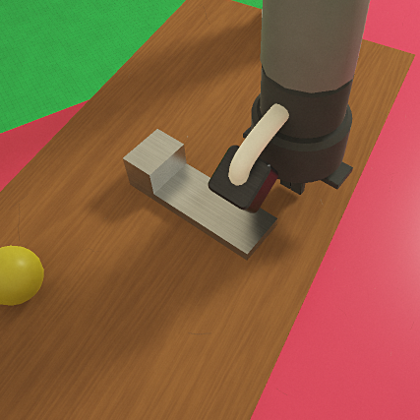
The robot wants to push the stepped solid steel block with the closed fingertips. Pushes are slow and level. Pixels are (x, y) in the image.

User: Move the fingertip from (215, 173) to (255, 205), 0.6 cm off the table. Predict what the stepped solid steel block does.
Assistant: It slides along with almost no turn.
